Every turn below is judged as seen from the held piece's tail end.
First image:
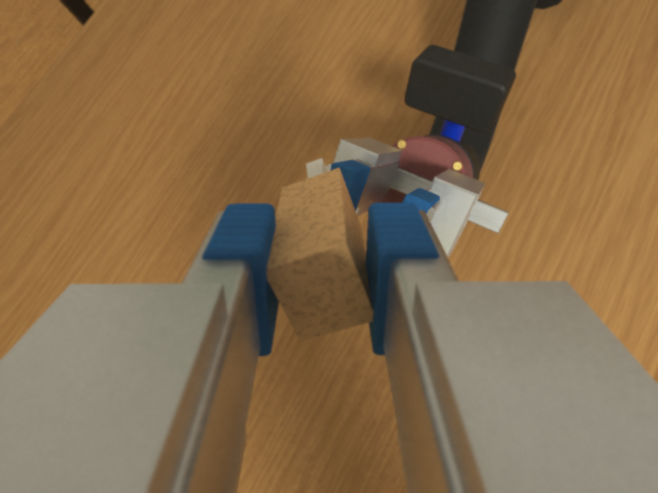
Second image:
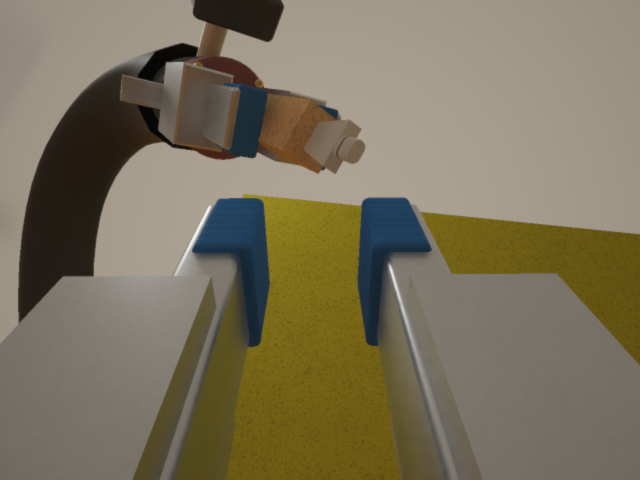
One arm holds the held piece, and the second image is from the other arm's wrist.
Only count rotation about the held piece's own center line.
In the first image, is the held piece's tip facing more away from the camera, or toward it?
away
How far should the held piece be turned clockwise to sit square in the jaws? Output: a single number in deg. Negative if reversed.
20
